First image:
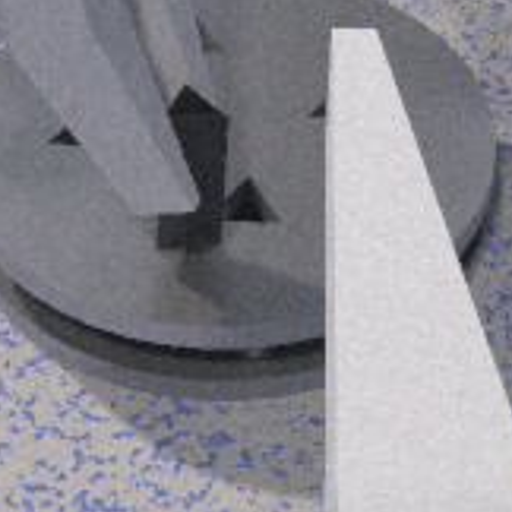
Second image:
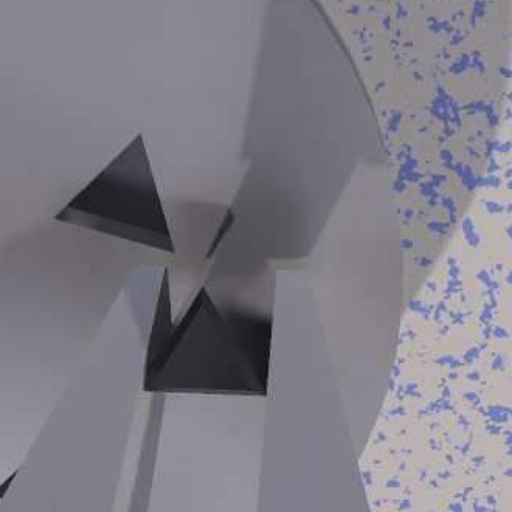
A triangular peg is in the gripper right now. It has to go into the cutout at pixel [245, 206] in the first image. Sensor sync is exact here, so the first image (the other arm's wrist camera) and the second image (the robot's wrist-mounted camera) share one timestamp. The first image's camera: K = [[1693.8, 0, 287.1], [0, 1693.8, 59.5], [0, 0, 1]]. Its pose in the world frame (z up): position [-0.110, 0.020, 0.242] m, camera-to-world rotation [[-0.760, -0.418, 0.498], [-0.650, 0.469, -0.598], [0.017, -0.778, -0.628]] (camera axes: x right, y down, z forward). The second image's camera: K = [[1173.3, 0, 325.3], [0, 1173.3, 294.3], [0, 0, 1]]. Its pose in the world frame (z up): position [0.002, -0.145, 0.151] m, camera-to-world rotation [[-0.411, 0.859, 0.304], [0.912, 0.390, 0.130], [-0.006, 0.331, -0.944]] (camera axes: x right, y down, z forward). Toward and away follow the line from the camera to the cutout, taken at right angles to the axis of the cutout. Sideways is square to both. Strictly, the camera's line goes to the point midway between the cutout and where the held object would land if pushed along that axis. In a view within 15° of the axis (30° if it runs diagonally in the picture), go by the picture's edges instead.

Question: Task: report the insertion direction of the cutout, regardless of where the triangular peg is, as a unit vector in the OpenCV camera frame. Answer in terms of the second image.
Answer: [0.01, -0.33, 0.94]
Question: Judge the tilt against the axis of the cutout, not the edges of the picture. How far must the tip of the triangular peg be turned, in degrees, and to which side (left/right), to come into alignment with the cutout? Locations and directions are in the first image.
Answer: 3 degrees, right
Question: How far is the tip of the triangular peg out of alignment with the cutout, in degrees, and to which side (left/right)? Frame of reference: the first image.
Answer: 3 degrees, left
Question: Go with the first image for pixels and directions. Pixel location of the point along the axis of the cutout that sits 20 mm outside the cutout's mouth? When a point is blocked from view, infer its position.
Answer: (245, 126)
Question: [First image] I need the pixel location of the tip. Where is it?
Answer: (185, 237)
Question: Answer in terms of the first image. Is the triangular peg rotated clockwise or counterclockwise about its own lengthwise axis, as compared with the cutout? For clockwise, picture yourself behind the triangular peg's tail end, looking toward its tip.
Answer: counterclockwise
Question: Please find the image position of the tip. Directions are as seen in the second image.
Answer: (238, 267)
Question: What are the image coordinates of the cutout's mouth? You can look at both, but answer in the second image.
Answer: (123, 202)
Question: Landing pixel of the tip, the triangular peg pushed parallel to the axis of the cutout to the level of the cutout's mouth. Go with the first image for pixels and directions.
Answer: (186, 246)
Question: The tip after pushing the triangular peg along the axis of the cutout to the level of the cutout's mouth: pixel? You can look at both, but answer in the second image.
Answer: (240, 261)
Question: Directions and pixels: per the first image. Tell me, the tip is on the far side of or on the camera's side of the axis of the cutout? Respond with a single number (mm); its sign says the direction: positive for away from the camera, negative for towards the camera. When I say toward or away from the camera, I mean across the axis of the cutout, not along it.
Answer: -10
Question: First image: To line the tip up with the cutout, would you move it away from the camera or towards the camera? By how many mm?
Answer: 10 mm away
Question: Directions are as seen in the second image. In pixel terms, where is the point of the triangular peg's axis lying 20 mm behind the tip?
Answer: (217, 320)
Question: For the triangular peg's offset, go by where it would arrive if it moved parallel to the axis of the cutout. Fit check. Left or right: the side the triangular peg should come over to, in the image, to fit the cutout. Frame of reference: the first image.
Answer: Right
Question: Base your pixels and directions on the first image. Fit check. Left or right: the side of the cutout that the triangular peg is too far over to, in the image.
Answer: Left
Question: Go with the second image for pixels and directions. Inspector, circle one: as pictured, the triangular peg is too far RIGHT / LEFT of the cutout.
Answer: Right
